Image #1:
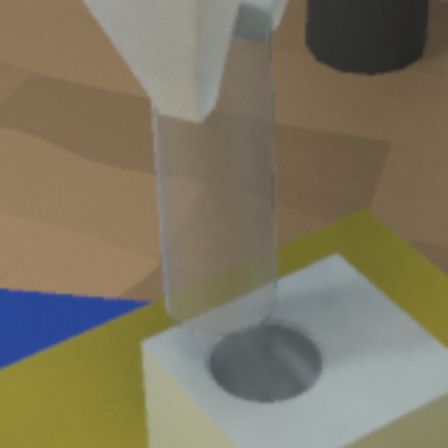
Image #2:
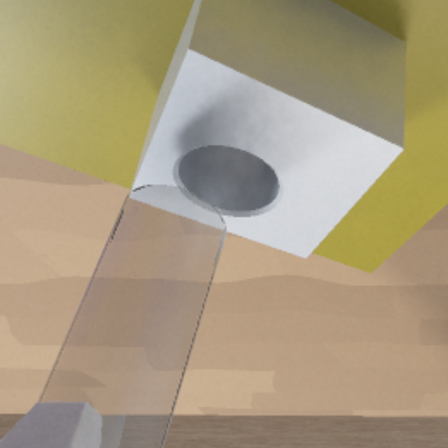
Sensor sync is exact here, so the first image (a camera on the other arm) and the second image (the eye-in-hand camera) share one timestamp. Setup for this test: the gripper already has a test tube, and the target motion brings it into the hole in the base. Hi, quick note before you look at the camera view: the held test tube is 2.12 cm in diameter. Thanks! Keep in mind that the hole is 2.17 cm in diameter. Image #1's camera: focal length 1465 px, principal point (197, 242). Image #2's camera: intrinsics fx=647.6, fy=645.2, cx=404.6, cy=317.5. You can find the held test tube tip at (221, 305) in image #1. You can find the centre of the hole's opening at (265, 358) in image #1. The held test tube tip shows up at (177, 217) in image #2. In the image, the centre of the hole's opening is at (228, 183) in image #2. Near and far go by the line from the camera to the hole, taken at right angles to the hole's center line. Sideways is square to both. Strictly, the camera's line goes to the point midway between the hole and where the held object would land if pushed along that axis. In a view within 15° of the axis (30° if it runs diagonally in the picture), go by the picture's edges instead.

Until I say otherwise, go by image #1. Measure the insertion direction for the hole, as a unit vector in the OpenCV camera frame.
[0.03, 0.78, 0.63]
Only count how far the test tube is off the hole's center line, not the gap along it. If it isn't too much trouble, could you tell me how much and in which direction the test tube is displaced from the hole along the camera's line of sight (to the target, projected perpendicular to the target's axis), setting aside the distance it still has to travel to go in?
4.4 mm away from the camera
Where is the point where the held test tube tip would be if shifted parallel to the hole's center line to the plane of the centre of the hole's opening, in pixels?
(222, 343)
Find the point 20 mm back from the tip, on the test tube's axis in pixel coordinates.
(217, 216)
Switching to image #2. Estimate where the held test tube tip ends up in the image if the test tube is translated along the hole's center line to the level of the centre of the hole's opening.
(185, 181)
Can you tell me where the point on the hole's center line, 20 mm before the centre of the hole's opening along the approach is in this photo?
(214, 258)
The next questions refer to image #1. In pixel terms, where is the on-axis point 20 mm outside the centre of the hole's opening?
(265, 279)
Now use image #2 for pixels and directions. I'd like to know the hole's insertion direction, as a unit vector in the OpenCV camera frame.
[0.02, -0.87, 0.49]
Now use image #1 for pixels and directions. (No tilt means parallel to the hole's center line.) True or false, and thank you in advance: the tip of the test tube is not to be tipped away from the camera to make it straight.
False
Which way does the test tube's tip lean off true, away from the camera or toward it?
Toward
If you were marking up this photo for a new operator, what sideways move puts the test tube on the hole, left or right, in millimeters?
Right, 8.3 mm
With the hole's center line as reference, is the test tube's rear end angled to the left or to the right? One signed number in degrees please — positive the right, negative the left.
-1
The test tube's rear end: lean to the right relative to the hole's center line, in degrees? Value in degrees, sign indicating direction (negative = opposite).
-1
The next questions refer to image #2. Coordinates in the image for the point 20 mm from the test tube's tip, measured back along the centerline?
(149, 293)
